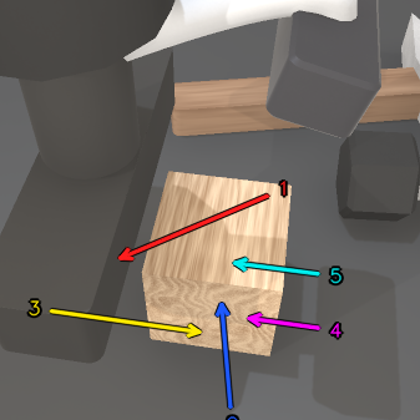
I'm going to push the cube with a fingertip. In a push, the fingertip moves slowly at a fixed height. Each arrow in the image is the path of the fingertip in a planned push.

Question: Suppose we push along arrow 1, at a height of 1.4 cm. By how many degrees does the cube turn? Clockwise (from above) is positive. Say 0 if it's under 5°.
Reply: -34
